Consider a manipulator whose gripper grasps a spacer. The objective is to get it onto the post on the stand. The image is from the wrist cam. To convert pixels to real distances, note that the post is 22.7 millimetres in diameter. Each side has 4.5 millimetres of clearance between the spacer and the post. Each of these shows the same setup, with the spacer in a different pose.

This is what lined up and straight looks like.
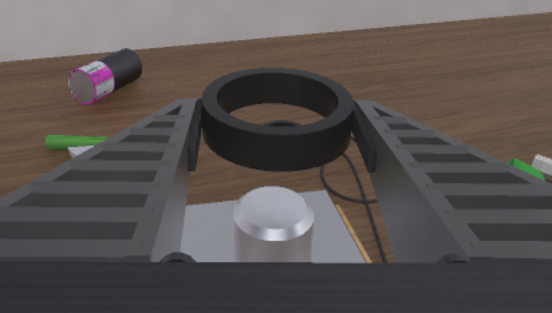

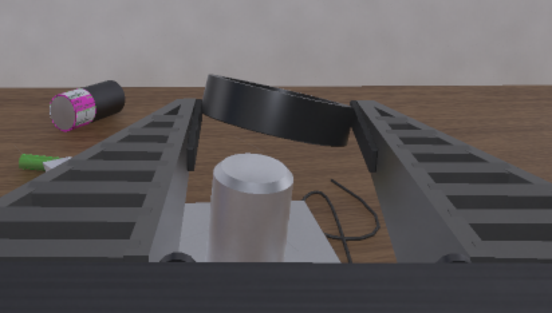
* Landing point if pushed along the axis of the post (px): (267, 182)
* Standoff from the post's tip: 15.3 mm

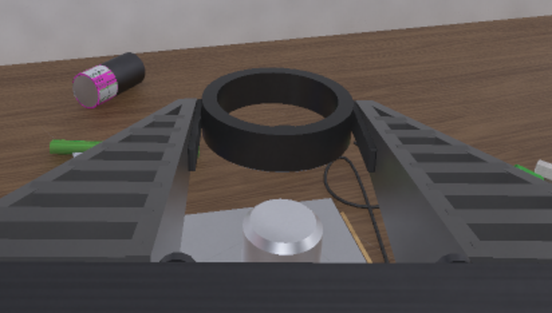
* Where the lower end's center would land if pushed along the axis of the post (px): (272, 220)
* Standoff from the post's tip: 28.3 mm

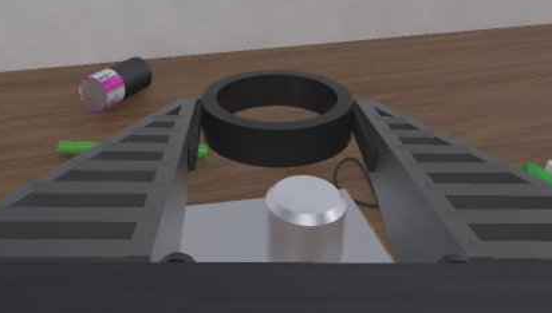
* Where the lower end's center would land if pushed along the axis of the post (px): (274, 200)
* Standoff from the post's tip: 21.5 mm

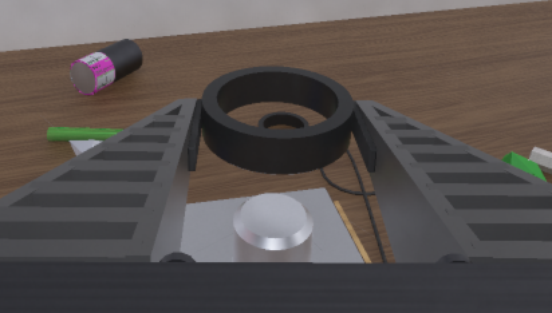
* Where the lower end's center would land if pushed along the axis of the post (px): (273, 214)
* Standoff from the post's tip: 27.0 mm

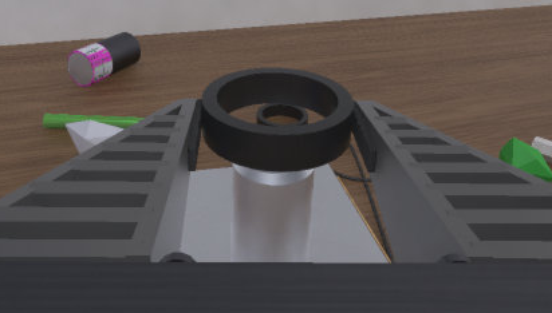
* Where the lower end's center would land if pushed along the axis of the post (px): (274, 159)
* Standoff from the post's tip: 8.9 mm

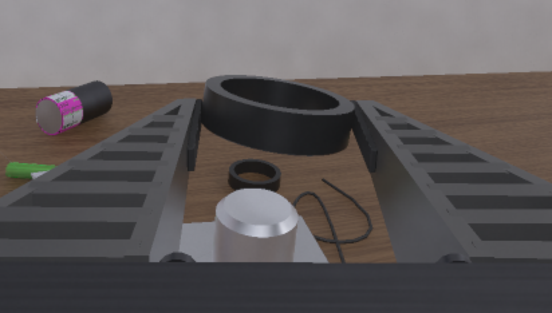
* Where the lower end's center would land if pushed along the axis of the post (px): (266, 209)
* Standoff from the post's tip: 23.2 mm

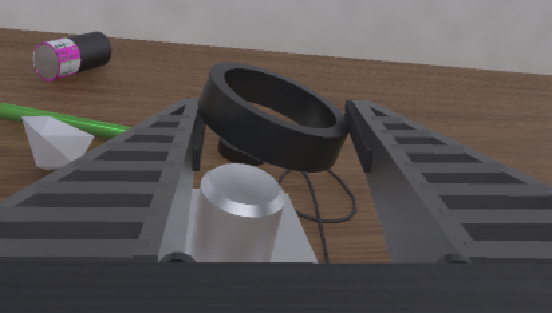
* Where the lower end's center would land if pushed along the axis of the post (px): (255, 175)
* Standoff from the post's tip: 14.0 mm
